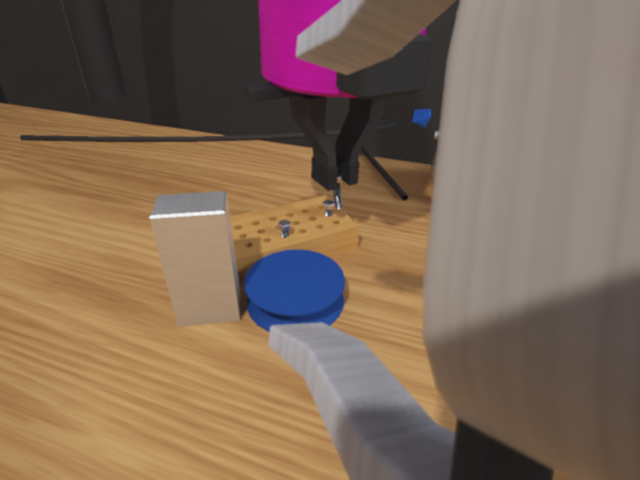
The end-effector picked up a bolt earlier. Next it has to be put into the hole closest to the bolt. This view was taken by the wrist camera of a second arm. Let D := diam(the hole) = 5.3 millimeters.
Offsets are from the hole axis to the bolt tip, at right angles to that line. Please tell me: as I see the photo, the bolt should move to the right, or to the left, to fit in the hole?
To the left
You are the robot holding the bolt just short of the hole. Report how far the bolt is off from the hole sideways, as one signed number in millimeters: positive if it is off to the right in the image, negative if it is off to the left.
+2 mm
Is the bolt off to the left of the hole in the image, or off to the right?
It's off to the right.
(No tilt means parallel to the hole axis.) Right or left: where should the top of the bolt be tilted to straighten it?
right
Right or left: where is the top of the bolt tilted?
left
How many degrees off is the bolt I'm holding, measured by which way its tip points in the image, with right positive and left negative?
7.0°
